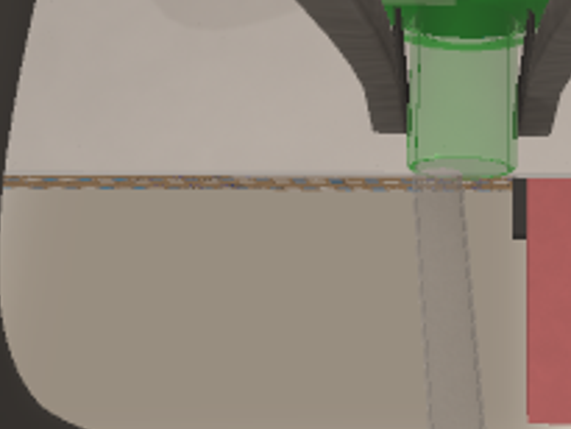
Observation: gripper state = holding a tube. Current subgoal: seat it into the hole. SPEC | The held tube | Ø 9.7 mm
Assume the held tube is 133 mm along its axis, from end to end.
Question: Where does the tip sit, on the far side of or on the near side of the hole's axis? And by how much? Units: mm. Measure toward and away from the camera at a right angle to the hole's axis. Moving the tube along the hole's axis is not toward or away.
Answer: Unclear from this view: somewhere between 11.0 mm to the near side and 0.0 mm. I'd look again from closer, or from another side.
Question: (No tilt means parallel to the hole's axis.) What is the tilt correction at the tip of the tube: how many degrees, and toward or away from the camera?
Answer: 7° toward the camera
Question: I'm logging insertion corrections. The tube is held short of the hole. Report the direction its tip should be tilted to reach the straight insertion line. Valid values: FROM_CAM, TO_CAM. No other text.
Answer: TO_CAM
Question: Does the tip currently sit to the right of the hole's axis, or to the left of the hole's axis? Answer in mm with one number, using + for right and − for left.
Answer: -4.8
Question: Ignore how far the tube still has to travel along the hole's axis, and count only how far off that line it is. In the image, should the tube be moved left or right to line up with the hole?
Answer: Right
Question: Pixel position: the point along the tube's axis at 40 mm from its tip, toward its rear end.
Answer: (454, 395)
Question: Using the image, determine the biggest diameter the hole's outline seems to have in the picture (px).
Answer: 93 px
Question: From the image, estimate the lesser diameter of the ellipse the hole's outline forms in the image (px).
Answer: 20 px
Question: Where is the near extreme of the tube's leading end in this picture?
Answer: (436, 168)
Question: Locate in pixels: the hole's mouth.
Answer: (461, 168)
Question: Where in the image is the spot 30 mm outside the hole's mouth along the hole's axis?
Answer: (458, 326)
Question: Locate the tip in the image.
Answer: (436, 176)
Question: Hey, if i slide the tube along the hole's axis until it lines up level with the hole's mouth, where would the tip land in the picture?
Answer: (437, 166)
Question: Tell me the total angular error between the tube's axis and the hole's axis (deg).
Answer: 9 degrees
